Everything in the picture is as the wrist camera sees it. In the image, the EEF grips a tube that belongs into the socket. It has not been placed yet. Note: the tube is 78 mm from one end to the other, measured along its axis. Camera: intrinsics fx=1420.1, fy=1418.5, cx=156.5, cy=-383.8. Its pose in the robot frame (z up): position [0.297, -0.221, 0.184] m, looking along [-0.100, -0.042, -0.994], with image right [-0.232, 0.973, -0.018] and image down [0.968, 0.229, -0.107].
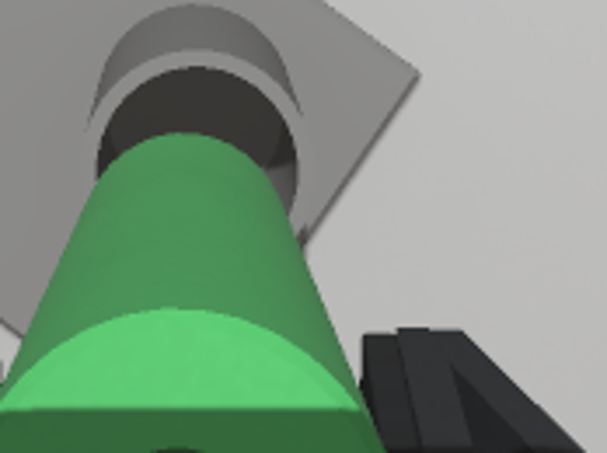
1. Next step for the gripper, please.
Tilt the tube's rear end 8 degrees to the far side, pivoting on its tip. Move the tube 1.4 mm right and 4.7 mm to the near side. Then slide it straight in.

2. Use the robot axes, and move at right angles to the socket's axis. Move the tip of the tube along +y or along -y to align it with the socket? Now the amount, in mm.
0.2 mm +y

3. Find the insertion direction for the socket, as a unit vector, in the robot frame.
[0.00, 0.00, -1.00]

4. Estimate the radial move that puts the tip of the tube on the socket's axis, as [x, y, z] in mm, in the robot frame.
[-4.9, 0.2, 0.0]

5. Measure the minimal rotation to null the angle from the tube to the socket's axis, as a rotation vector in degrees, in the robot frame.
[-2, 8, 0]

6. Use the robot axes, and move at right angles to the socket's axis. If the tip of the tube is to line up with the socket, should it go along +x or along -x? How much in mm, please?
4.9 mm -x
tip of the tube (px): (184, 245)
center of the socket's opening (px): (197, 170)
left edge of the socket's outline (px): (96, 171)
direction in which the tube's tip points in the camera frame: [0.02, 0.25, 0.97]
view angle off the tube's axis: 10 degrees
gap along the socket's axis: 8.4 mm
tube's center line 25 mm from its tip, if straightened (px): (184, 350)
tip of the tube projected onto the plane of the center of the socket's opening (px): (184, 217)
